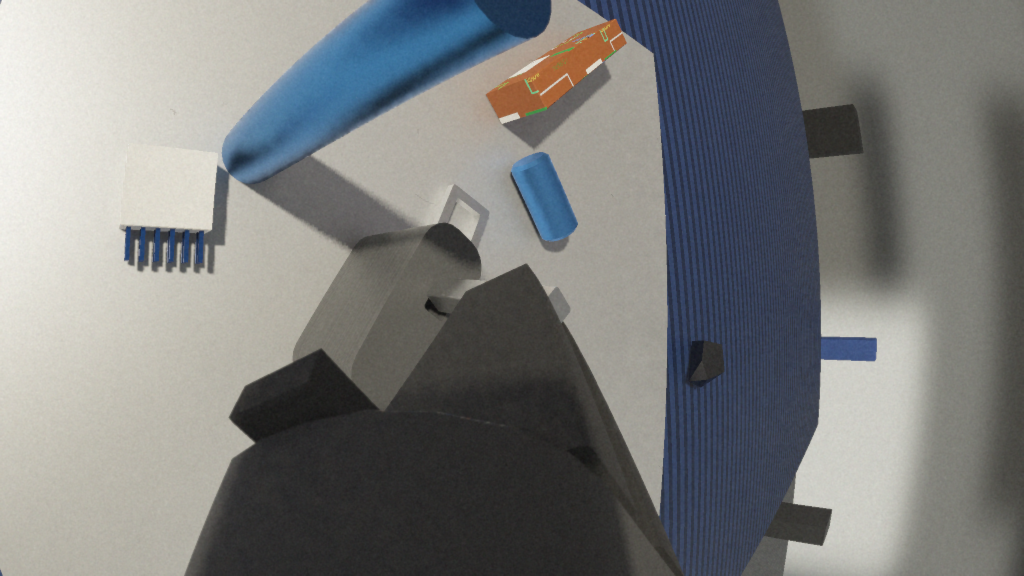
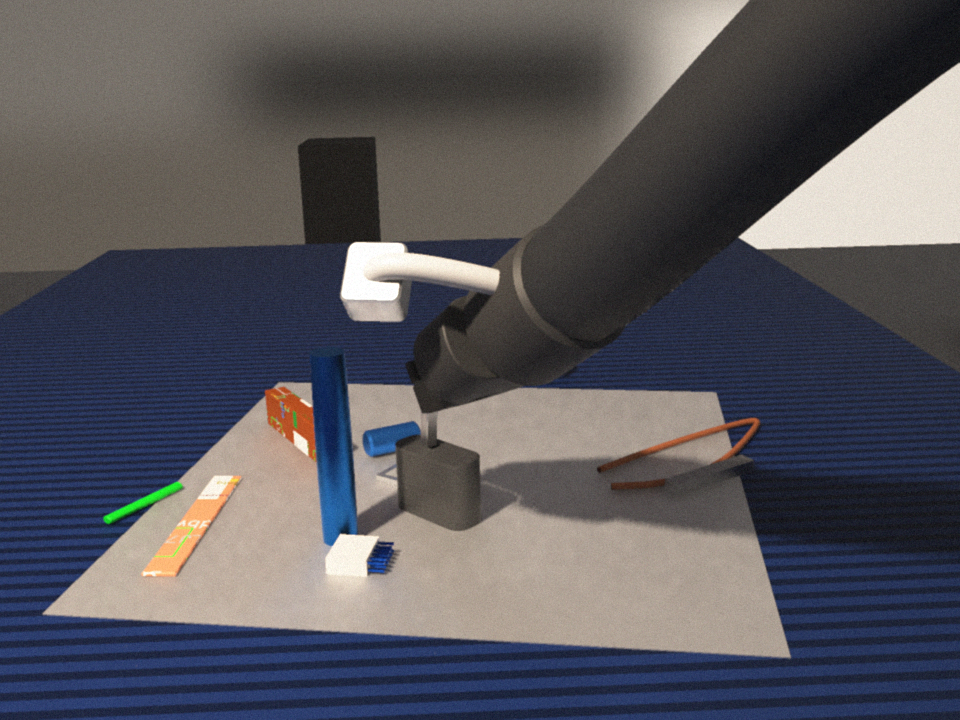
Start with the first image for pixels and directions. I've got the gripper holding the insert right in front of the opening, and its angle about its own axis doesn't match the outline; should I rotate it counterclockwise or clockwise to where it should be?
Rotate it 13° counterclockwise.
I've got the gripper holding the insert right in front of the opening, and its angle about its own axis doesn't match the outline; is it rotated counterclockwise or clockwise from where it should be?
It's rotated 13° clockwise from where it should be.
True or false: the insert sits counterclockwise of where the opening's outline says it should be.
False.
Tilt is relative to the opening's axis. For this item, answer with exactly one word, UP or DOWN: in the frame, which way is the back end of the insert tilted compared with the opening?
DOWN
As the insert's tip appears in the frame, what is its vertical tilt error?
Tip tilted up
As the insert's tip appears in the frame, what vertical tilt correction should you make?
Tip tilted down
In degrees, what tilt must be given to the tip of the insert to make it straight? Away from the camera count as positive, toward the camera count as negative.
-5°
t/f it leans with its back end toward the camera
true
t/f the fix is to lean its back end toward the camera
false
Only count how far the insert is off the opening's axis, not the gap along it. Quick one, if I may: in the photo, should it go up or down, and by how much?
Down, 2.9 mm
